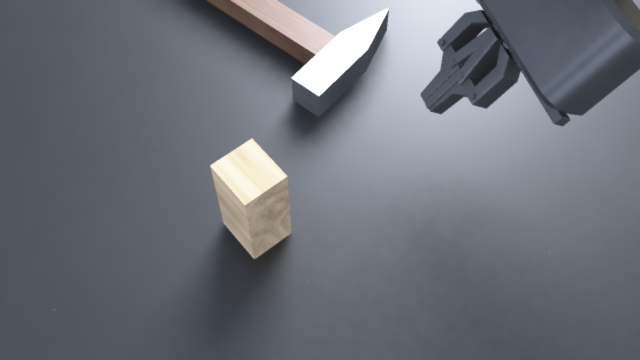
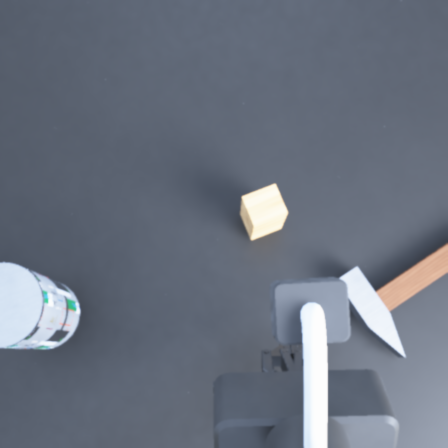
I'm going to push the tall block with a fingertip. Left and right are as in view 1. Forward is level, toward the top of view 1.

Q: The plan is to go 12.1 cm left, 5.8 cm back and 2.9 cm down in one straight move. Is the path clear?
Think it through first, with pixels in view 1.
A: Path of the gripper's tip: [431, 103] to [229, 211]
Height above the table: 5.9 cm to 2.9 cm
After 10.1 cm, a finger hits the tall block at [276, 188].
Answer: No
